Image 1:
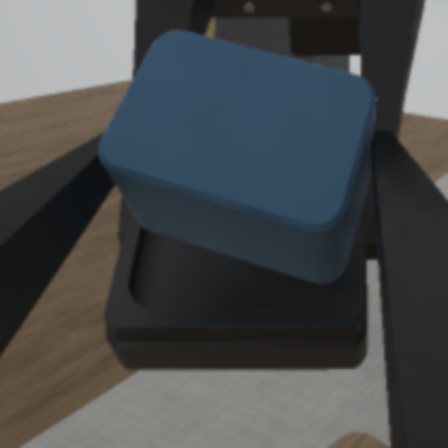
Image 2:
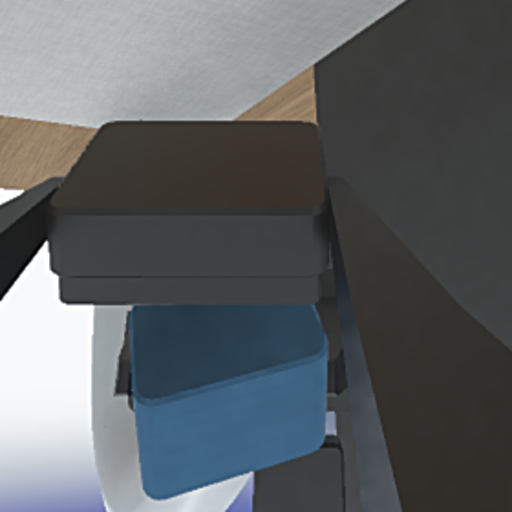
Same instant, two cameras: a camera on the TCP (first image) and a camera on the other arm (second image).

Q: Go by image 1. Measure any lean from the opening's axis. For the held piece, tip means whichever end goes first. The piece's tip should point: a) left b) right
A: a
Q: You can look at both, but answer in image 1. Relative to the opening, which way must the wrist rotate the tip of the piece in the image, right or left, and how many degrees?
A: Left, 2 degrees
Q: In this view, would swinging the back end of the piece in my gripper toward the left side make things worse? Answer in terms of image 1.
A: Yes
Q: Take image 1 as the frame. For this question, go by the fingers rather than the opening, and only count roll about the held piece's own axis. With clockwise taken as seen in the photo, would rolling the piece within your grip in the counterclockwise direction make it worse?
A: No
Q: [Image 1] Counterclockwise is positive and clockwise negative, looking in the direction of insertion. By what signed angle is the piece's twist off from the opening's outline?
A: -16°
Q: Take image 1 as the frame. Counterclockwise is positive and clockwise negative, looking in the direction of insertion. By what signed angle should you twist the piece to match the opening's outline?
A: +16°
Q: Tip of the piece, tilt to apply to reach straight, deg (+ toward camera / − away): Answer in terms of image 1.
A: 7°
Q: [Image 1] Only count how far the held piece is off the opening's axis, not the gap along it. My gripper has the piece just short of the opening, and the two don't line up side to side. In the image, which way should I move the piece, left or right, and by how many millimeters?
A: Left, 5.6 mm
